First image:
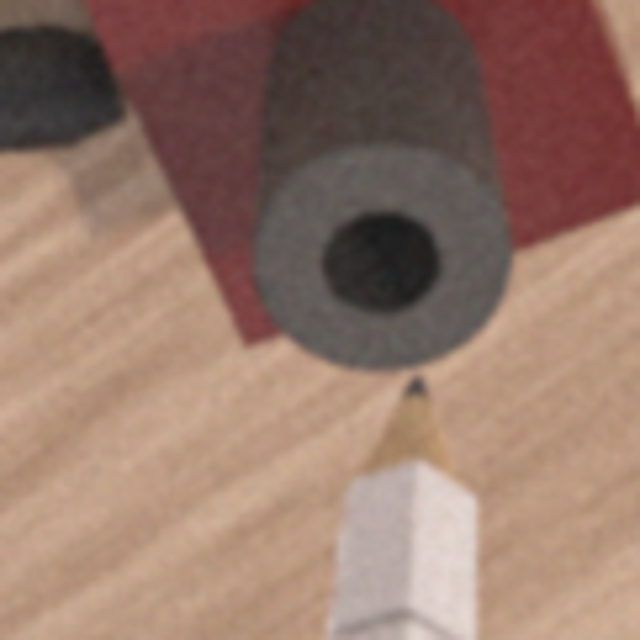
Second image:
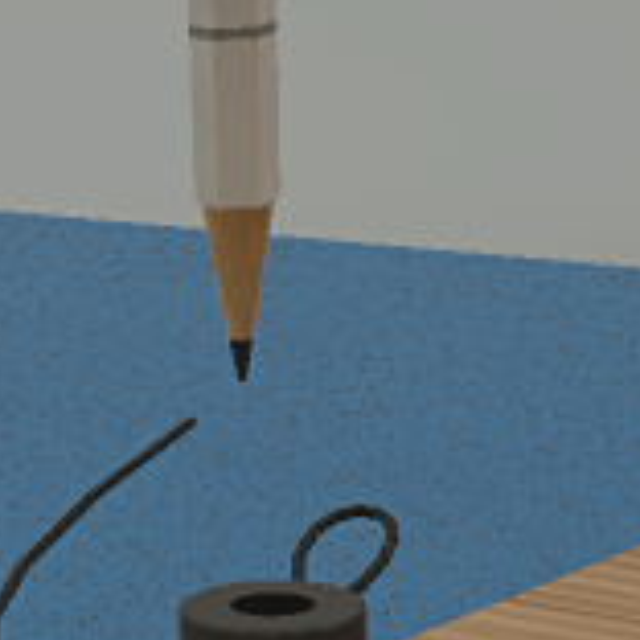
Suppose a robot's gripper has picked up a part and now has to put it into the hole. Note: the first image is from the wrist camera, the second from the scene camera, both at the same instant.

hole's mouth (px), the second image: (272, 604)
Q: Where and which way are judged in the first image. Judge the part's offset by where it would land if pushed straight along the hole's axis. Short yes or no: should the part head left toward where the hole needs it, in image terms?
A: Yes
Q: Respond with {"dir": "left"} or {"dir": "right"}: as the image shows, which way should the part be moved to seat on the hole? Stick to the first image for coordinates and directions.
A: {"dir": "left"}
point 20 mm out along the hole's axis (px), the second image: (270, 439)
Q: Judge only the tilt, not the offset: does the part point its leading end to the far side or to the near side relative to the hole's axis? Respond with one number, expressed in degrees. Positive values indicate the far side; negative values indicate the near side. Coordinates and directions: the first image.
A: 1.6
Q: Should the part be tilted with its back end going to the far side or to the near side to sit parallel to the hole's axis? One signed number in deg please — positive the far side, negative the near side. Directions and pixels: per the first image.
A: 1.6
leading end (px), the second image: (242, 380)
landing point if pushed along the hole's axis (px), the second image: (245, 601)
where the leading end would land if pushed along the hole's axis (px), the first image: (405, 233)
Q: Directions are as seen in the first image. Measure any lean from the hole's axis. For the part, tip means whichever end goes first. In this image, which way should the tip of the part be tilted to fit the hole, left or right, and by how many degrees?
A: Left, 3.5 degrees
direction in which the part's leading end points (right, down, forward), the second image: [0.06, 0.93, 0.35]
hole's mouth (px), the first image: (382, 263)
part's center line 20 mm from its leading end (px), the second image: (237, 210)
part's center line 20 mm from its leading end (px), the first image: (408, 511)
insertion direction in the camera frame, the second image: [0.05, 0.96, 0.29]
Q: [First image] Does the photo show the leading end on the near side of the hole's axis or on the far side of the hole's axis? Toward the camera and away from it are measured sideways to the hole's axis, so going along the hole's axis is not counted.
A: near side
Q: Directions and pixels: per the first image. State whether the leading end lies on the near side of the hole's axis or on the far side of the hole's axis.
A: near side
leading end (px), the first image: (417, 380)
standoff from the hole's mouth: 26.8 mm
